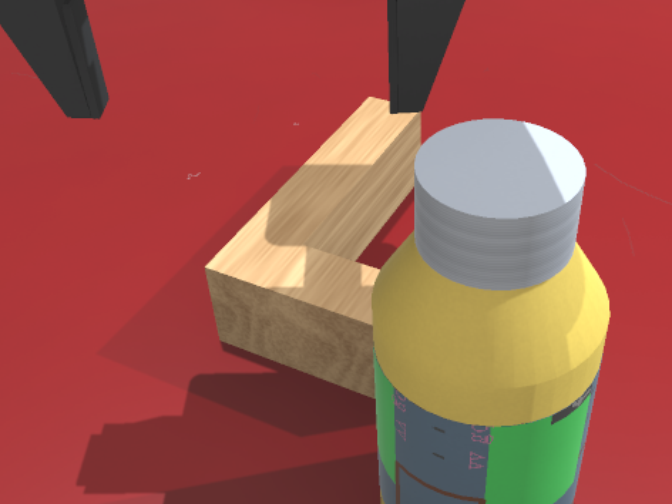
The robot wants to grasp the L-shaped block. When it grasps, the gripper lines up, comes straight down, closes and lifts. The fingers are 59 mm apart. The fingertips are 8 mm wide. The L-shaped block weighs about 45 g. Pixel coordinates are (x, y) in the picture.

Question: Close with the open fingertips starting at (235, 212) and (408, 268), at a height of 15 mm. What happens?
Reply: It's held firmly, and lifts cleanly.
